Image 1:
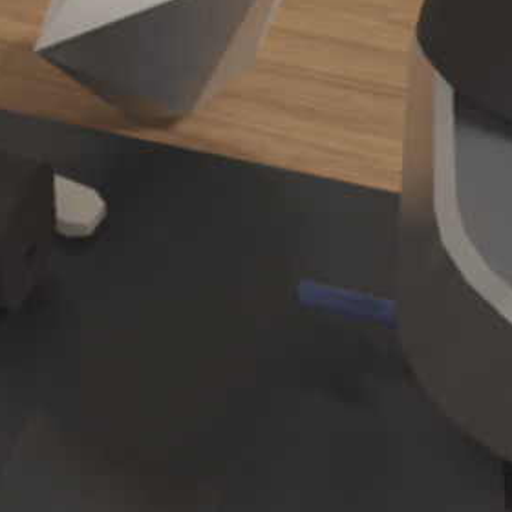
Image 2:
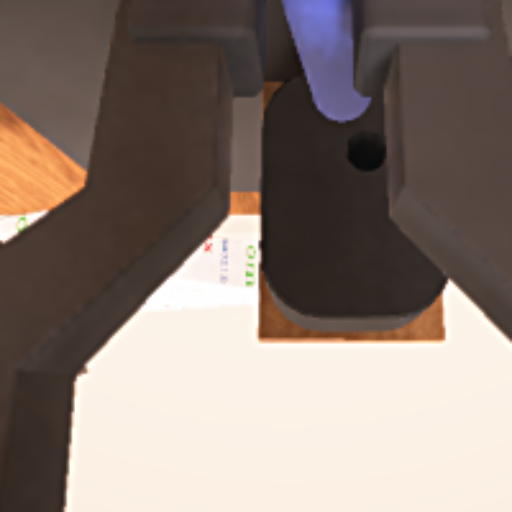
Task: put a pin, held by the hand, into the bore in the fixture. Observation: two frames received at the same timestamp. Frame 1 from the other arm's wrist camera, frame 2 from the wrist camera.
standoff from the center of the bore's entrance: 72.8 mm
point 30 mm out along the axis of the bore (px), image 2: (376, 102)
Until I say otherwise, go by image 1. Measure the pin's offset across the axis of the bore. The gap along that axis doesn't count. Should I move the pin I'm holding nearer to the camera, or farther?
I should move it farther.
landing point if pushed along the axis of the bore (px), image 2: (329, 217)
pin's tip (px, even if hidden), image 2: (342, 94)
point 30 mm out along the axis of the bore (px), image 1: (128, 288)
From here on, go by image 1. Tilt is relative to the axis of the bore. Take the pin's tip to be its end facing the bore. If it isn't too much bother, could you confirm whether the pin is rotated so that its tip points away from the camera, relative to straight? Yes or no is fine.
No
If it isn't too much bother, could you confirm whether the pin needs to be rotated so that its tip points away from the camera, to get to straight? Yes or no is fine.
Yes
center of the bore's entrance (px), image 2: (366, 150)
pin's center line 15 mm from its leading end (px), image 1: (359, 306)
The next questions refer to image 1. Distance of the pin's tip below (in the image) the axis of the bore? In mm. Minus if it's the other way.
-12.1
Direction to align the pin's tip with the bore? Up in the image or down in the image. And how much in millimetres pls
12.1 mm down
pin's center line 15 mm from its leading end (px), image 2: (330, 44)
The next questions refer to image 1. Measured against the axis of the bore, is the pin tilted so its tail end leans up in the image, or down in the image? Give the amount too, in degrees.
4.1 degrees up
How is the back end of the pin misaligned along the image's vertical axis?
Tilted up
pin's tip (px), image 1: (297, 291)
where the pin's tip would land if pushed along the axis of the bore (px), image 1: (37, 212)
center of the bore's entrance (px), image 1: (29, 255)
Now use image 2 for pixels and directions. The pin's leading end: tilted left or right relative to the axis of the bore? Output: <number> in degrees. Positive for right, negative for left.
+5.8
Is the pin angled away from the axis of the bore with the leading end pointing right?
yes
